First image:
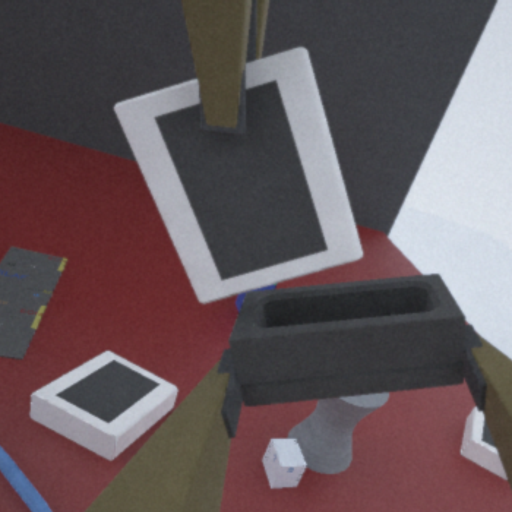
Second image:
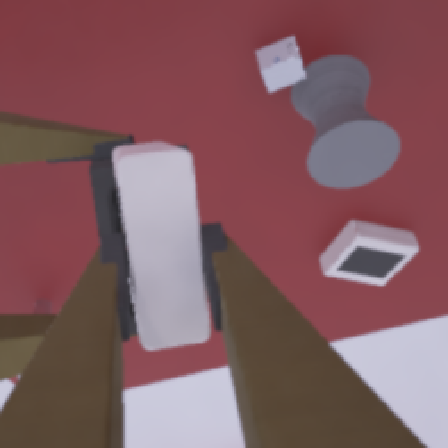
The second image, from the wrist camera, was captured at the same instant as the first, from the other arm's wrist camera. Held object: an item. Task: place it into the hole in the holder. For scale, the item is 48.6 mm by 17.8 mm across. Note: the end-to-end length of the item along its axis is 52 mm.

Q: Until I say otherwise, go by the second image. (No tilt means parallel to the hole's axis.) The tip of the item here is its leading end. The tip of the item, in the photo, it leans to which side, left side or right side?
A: left
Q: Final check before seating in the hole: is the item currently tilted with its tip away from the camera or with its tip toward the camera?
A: It is tilted with its tip 10.8° away from the camera.
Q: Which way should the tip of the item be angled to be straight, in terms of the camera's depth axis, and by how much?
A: Toward the camera, 10.8°
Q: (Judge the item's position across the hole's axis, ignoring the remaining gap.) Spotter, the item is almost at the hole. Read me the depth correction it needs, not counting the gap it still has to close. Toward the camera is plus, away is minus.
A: -17 mm
